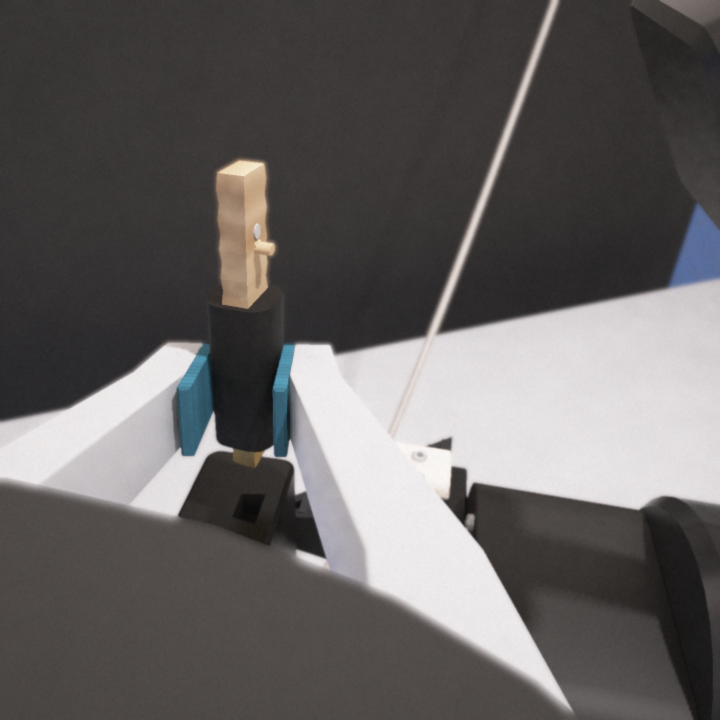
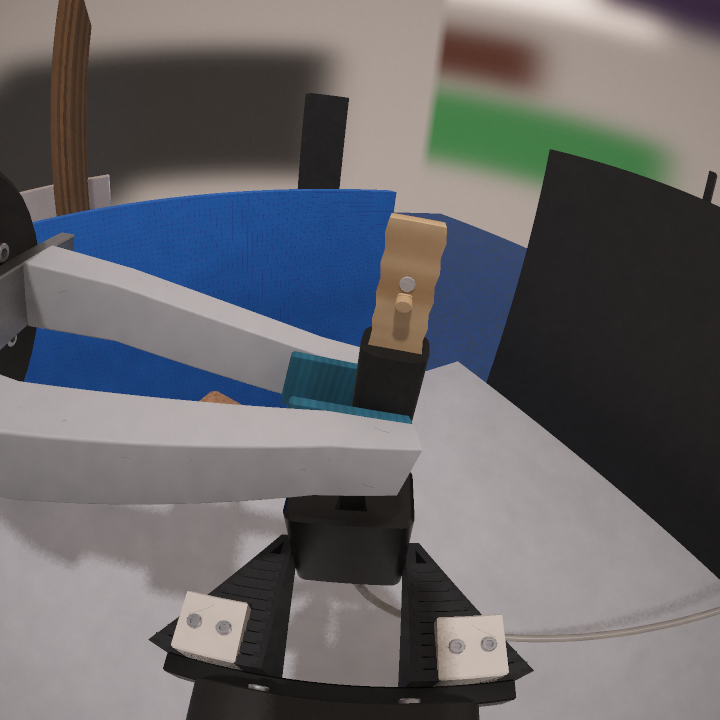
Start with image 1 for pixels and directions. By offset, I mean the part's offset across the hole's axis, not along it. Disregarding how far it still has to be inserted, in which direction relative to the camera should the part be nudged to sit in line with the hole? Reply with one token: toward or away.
toward
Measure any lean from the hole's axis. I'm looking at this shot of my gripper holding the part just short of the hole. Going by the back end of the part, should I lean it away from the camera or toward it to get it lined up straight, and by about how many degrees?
Toward the camera, 6°
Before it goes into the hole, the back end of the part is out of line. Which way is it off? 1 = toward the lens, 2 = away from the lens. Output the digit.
2
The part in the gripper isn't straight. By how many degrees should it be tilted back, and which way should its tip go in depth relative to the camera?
6°, tip away from the camera
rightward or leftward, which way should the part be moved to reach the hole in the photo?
leftward
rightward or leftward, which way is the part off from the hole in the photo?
rightward
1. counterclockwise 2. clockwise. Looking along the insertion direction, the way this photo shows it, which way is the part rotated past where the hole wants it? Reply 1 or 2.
2
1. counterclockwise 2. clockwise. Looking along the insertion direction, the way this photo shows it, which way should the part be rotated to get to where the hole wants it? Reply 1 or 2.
1
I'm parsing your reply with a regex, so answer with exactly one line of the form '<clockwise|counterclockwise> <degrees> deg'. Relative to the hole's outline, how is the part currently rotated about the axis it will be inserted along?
clockwise 5 deg
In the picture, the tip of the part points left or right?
left
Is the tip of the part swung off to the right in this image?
No.
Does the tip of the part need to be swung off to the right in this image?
Yes.
